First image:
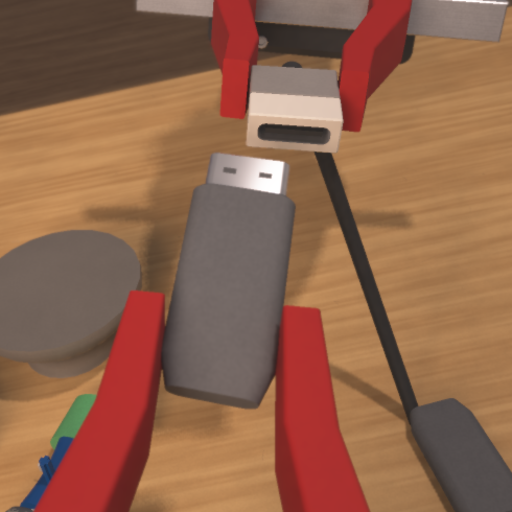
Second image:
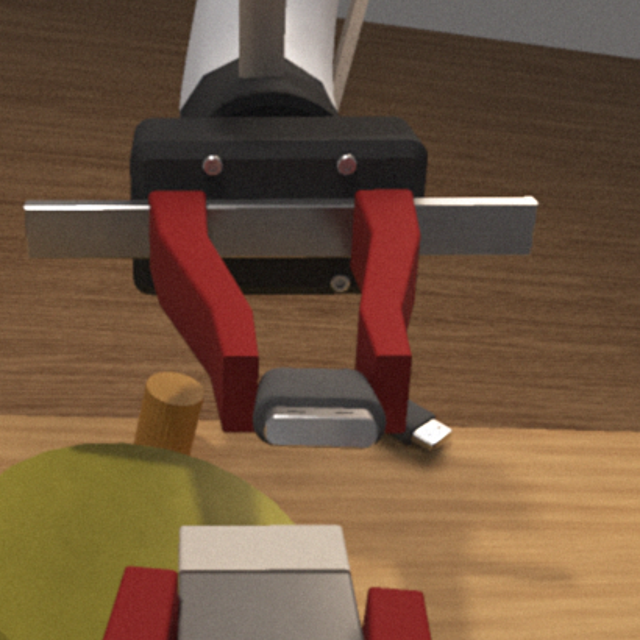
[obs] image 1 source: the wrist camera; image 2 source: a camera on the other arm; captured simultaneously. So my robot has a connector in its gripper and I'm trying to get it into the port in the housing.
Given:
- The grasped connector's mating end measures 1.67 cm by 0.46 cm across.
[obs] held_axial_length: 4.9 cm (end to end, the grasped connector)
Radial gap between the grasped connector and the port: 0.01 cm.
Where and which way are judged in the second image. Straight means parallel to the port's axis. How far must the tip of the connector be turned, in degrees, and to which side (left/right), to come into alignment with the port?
2 degrees, right
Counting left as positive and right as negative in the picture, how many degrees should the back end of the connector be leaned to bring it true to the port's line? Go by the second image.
2°
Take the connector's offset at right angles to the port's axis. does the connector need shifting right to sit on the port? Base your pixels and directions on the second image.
no
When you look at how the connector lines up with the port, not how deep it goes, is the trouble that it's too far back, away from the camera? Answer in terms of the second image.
No
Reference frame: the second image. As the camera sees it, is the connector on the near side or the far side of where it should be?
the near side
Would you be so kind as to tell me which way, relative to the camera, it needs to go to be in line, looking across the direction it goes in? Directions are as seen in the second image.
Away from the camera
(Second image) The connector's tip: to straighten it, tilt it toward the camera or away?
Away, by 22°.
